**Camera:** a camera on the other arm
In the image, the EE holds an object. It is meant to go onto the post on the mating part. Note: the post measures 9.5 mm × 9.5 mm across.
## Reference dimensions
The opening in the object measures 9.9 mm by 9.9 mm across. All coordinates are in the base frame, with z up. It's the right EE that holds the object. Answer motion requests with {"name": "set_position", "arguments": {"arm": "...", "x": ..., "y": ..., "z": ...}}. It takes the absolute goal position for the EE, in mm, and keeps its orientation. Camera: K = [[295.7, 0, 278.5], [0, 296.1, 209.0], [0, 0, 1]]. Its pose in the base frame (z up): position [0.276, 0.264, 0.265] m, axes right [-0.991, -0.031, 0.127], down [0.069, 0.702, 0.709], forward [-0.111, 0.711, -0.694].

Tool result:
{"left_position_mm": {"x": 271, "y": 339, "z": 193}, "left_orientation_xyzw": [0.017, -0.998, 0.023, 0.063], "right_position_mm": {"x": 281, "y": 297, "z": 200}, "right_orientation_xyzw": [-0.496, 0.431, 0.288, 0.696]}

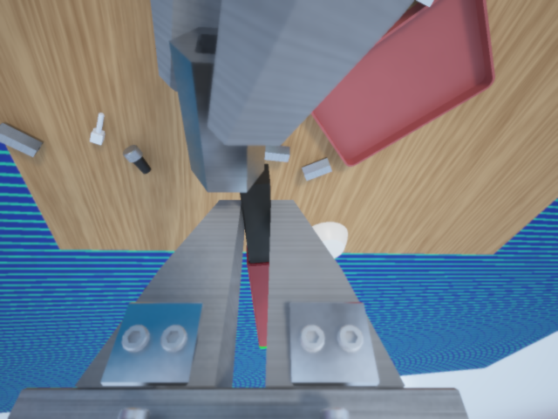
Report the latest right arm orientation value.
[-0.496, 0.431, 0.288, 0.696]
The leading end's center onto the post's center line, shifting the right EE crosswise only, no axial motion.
{"name": "set_position", "arguments": {"arm": "right", "x": 274, "y": 297, "z": 197}}
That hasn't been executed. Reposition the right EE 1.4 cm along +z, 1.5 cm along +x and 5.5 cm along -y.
{"name": "set_position", "arguments": {"arm": "right", "x": 296, "y": 242, "z": 214}}
